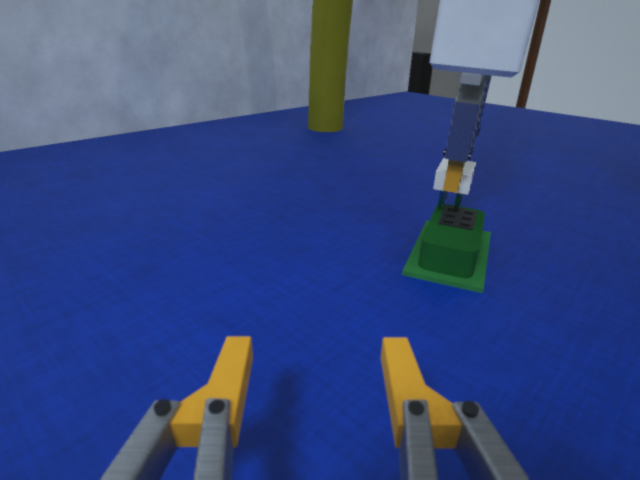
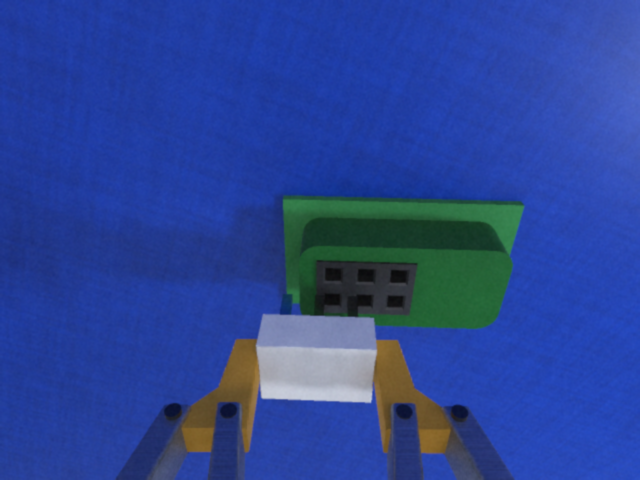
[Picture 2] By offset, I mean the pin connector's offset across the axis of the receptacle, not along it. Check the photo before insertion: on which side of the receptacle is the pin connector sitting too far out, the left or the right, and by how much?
The left, 16.9 mm

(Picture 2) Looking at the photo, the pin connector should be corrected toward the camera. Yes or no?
Yes
